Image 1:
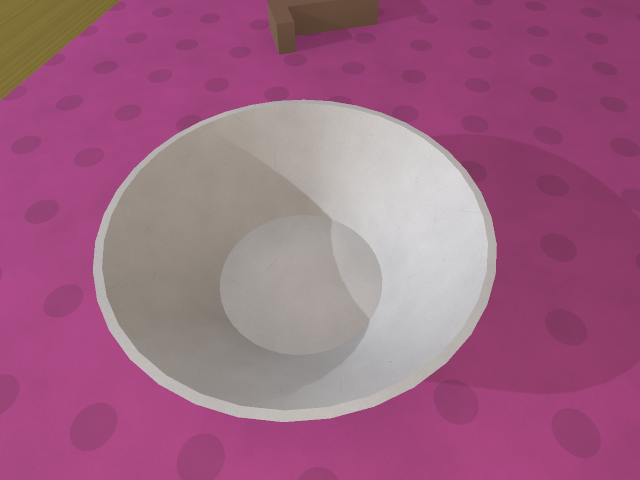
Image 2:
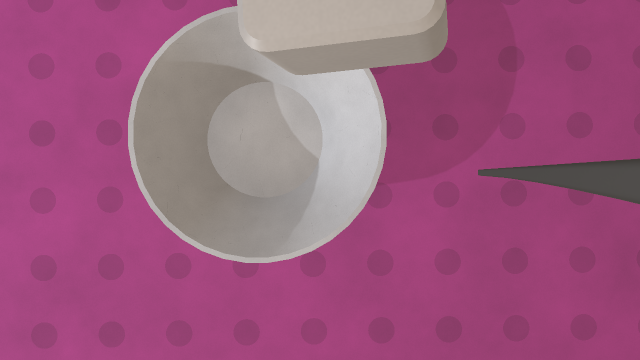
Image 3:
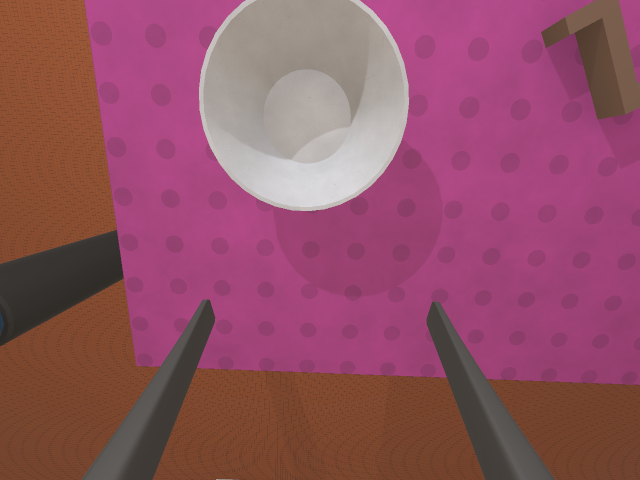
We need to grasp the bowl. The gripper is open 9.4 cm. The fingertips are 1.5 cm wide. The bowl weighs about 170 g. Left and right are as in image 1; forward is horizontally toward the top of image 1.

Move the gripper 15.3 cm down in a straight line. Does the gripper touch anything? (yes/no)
no
